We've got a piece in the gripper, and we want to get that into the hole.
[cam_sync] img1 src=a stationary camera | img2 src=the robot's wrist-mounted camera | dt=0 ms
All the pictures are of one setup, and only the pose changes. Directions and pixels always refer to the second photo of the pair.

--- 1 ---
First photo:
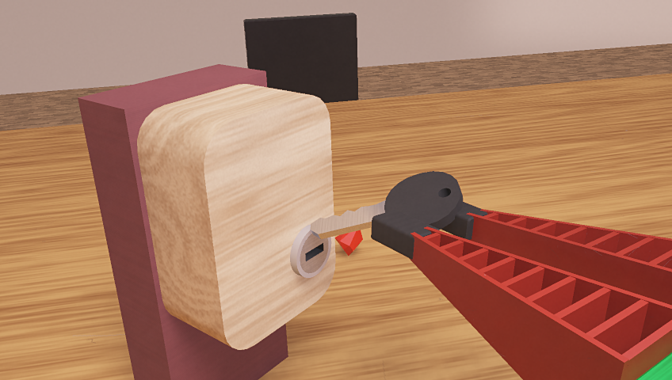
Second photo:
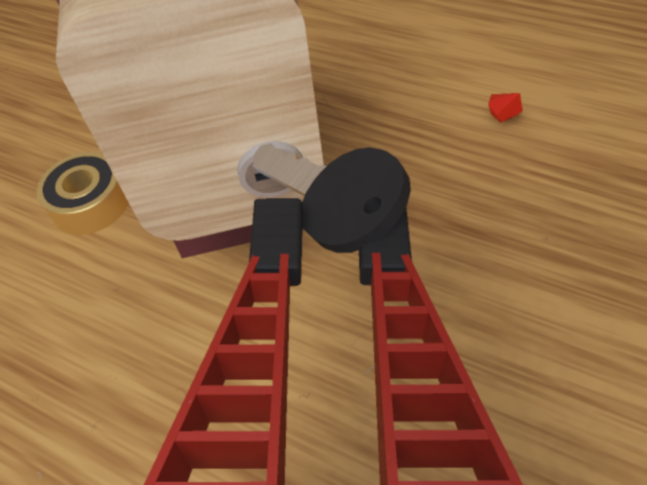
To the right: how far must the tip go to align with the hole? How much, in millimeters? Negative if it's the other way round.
1.8
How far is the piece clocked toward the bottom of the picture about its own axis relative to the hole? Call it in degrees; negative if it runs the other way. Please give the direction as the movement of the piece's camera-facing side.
24
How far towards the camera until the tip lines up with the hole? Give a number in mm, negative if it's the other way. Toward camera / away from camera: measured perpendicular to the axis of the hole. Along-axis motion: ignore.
-9.6
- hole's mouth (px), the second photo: x=272, y=173
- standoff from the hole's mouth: 1.0 mm

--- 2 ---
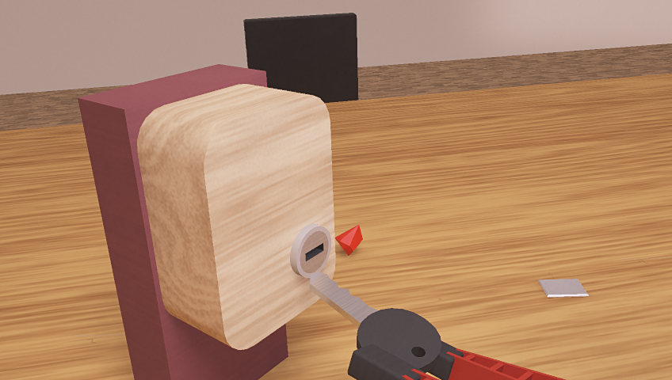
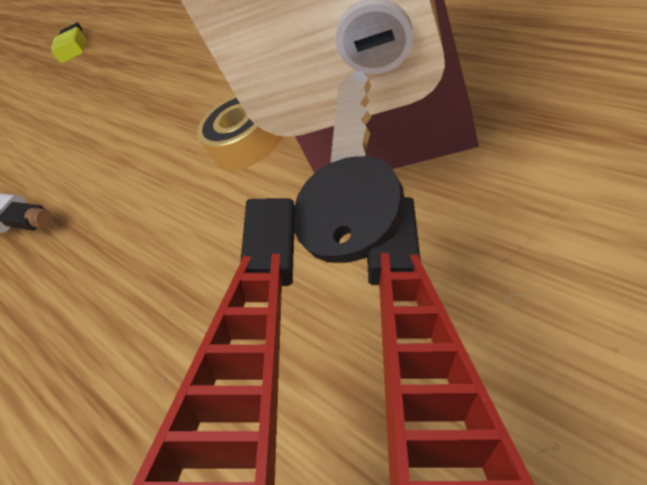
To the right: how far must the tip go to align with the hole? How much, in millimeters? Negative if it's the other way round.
4.0
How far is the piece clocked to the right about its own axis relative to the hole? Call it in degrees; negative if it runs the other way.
-2
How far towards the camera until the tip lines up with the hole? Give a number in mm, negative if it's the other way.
6.5
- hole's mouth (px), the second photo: x=374, y=40
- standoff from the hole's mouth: 4.1 mm

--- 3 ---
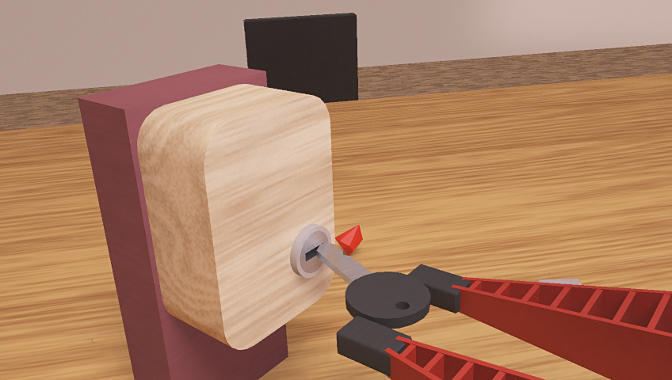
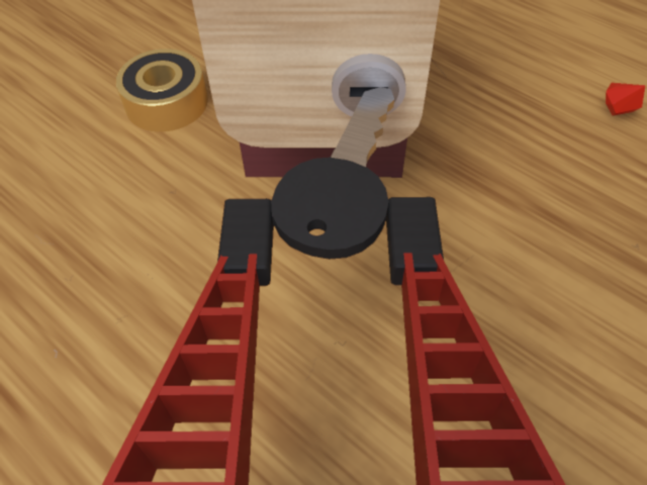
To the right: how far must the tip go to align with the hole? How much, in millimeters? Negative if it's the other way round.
-4.0
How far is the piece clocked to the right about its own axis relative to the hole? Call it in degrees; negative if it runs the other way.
0
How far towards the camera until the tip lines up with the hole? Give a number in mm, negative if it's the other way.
-0.1
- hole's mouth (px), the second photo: x=368, y=91
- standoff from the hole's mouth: 0.6 mm
